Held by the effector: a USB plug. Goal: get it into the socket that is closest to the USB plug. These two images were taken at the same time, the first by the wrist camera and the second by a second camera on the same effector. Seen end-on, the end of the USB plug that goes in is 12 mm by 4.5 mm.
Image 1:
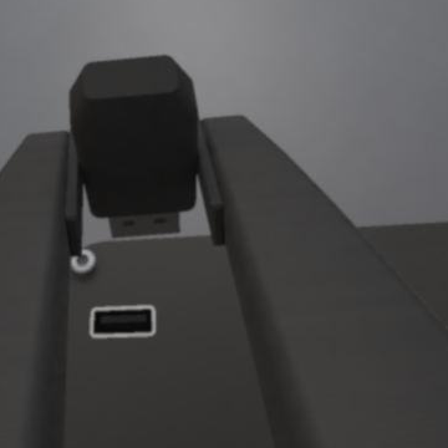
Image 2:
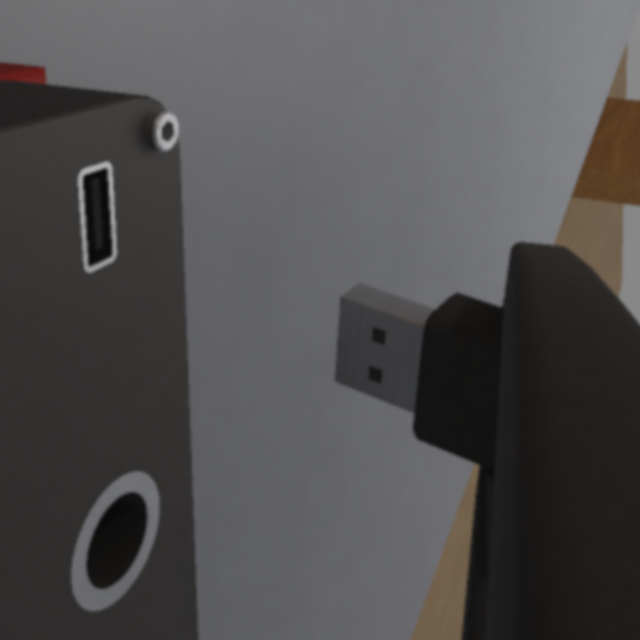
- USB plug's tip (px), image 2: (346, 331)
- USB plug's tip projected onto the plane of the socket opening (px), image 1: (170, 312)
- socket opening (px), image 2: (97, 217)
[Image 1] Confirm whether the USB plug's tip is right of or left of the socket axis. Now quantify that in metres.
0.0100 m right
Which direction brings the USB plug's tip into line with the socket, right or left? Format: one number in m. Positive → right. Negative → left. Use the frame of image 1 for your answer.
-0.0100
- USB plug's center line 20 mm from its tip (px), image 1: (138, 168)
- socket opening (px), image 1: (122, 321)
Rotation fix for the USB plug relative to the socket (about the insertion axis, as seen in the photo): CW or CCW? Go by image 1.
CW
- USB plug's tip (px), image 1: (144, 223)
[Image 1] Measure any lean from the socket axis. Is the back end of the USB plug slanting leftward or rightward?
It slants rightward.
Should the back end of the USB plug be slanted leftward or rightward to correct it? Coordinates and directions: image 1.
It should be slanted leftward.
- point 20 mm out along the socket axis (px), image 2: (232, 239)
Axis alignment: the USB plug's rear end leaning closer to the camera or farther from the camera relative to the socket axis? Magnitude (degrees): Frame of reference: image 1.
8 degrees closer
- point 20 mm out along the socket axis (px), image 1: (104, 275)
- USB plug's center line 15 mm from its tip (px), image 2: (456, 373)
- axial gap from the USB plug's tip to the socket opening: 0.0348 m
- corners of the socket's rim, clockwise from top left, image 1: (94, 310), (151, 308), (152, 332), (93, 334)
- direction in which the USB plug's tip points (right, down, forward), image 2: [-0.89, -0.25, 0.39]
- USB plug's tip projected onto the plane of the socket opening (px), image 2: (109, 285)
